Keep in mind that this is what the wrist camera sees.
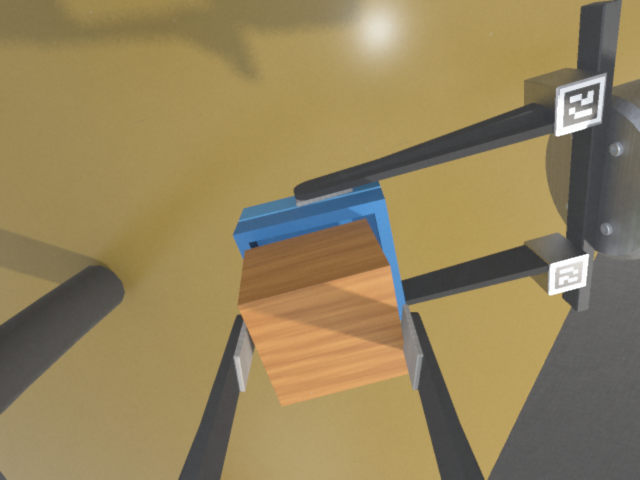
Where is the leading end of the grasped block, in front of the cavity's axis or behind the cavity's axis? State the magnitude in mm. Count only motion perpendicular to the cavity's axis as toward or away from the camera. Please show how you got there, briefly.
Leading end at [319, 283], cavity at [326, 279]
Gap along the axis ≈ 3.8 mm
Pushed straight in, it lands at [319, 278]
Its miss has a component of 1.8 px toward the viewer
Scale that way ≈ 2.14 px/mm
Offset = 1.8 / 2.14 = 0.8 mm
=> 0.8 mm in front
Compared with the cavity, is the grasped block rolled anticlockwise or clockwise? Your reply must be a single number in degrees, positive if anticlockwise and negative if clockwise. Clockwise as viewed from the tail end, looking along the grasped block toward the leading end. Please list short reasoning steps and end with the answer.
Across its leading end, its midline runs from [263, 298] to [376, 269]
Matched to the cavity, that would run from [264, 299] to [375, 267]
So it's rolled about 1° clockwise
=> -1
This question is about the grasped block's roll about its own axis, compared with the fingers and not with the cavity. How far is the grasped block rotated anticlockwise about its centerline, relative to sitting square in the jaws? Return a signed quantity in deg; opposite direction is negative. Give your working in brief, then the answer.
Across its leading end, its midline runs from [263, 298] to [376, 269]
Square in the fingers, that would run from [261, 288] to [376, 279]
So it's rolled about 12° anticlockwise
=> 12
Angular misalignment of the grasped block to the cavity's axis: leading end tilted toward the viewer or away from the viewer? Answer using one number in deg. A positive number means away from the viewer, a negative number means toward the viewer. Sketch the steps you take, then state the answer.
Leading end at [319, 283]
30 mm back along its center line: [330, 339]
If it were straight, that would be at [319, 343]
The difference has a component of 2.6 px toward the viewer
At about 2.41 px/mm, that's 2.6 / 2.41 = 1.1 mm
Its tail end leans asin(1.1 / 30) = 2° that way, so its leading end points away from the viewer
=> 2
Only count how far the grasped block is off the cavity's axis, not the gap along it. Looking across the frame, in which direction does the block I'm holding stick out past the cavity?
To the left.
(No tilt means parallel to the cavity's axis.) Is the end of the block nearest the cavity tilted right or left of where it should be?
left
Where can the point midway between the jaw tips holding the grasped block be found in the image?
[327, 321]
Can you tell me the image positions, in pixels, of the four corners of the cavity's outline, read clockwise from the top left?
[248, 242], [374, 213], [396, 312], [286, 334]
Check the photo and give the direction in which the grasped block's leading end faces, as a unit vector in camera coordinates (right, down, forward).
[-0.11, -0.46, 0.88]
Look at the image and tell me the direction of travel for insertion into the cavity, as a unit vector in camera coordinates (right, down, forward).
[0.00, -0.50, 0.87]
